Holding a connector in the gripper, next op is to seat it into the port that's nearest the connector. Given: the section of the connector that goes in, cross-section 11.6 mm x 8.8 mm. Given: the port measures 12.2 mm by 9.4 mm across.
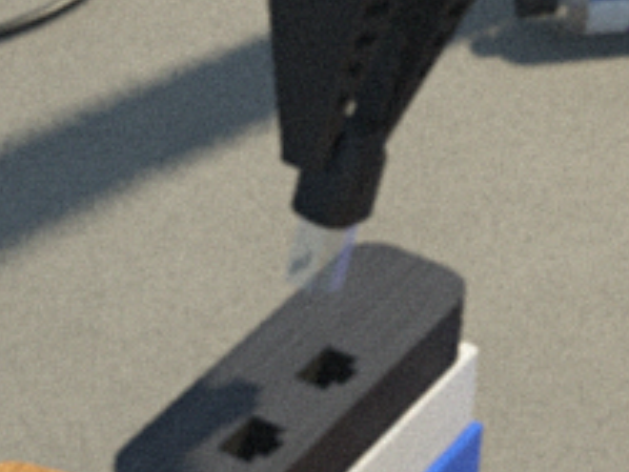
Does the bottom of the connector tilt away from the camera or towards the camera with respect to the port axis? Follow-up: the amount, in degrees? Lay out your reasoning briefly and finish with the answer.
If it were straight, the connector would be seen about 53° from end-on
It's seen about 65° from end-on
Its top leans 65 - 53 = 12° away from the camera, so its bottom points towards the camera
Answer: 12° towards
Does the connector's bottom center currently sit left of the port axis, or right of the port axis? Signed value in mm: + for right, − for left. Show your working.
Bottom at [311, 280], port at [326, 367]
Gap along the axis ≈ 20.7 mm
Pushed straight in, it lands at [309, 361]
Its miss has a component of 16.5 px left
Scale that way ≈ 4.89 px/mm
Offset = 16.5 / 4.89 = 3.4 mm
Answer: -3.4
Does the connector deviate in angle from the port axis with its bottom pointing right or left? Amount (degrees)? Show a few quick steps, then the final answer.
Bottom at [311, 280]
30 mm back along its center line: [349, 142]
If it were straight, that would be at [315, 152]
The difference has a component of 33.9 px right
At about 5.26 px/mm, that's 33.9 / 5.26 = 6.4 mm
Its top leans asin(6.4 / 30) = 12° that way, so its bottom points left
Answer: 12° left
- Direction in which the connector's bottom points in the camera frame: [-0.22, 0.83, 0.51]
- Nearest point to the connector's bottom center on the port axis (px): [328, 286]
